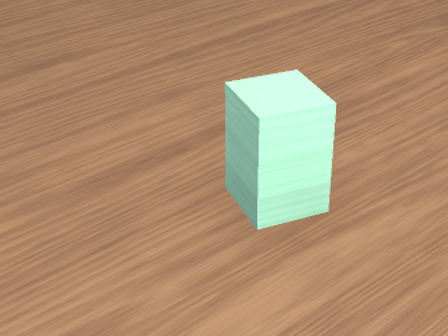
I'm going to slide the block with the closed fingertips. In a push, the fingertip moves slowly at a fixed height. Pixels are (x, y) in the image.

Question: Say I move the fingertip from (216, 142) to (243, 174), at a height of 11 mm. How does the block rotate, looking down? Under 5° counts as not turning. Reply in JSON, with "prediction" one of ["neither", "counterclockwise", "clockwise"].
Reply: {"prediction": "counterclockwise"}
